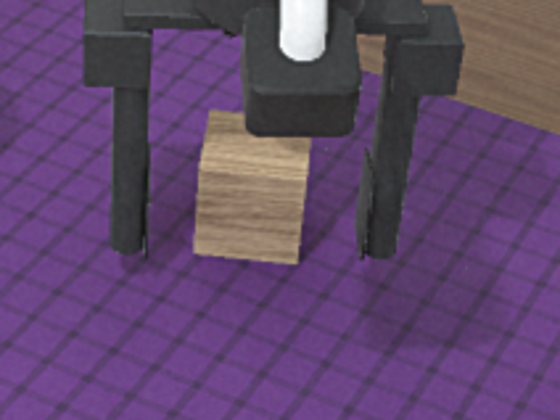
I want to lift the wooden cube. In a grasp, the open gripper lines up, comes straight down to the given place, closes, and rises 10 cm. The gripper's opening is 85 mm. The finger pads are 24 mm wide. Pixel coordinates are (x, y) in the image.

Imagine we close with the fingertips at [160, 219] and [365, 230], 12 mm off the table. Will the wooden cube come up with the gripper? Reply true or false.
true
